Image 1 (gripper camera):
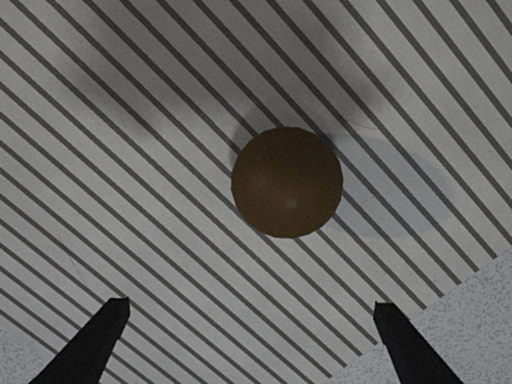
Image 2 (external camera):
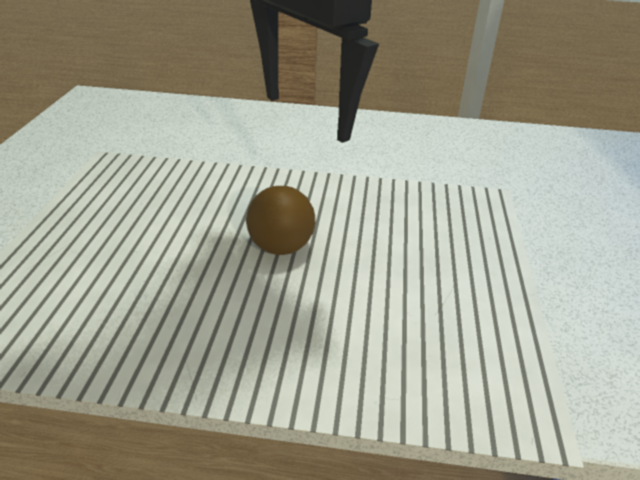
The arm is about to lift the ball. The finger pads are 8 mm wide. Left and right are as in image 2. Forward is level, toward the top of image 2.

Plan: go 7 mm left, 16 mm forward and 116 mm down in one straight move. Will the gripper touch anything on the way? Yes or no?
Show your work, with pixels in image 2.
Path of the gripper's tip: (305, 118) to (297, 217)
Height above the table: 148 mm to 32 mm
Nothing is in the way.
Answer: No
